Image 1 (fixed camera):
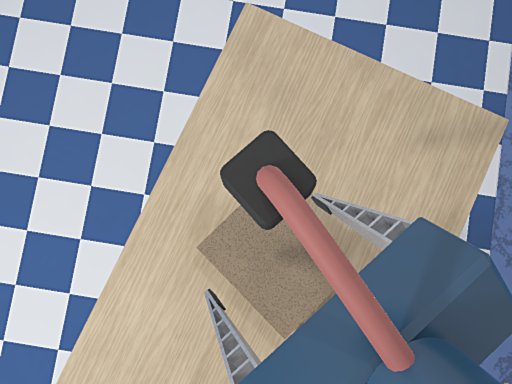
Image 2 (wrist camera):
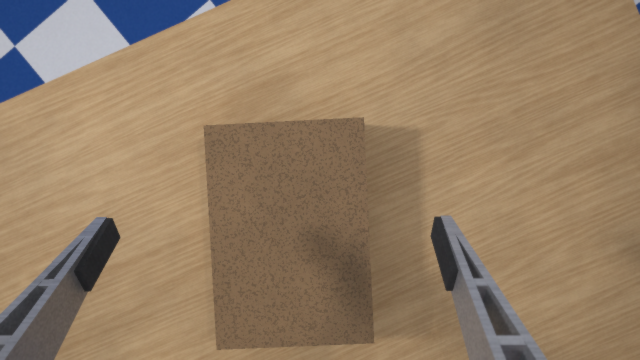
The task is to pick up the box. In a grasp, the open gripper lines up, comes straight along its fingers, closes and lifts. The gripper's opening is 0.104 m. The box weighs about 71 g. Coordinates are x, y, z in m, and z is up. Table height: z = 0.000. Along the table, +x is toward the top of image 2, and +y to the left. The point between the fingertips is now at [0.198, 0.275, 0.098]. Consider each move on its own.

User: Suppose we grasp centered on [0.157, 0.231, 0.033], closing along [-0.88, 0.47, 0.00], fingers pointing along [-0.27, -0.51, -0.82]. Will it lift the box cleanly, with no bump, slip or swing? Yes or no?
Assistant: No

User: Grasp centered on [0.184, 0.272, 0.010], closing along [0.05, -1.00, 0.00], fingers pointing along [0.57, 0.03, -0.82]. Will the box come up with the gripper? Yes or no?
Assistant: Yes

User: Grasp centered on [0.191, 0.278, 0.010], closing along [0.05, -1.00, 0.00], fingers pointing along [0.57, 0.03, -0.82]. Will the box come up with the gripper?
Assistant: Yes.

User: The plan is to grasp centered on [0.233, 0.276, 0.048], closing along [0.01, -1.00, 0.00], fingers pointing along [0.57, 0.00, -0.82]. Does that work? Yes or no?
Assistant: No

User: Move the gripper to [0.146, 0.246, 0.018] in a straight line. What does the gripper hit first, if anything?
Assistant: The box

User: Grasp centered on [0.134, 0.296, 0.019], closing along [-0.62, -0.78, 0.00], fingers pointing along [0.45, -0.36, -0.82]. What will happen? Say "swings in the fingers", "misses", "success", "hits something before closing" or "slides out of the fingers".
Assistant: slides out of the fingers
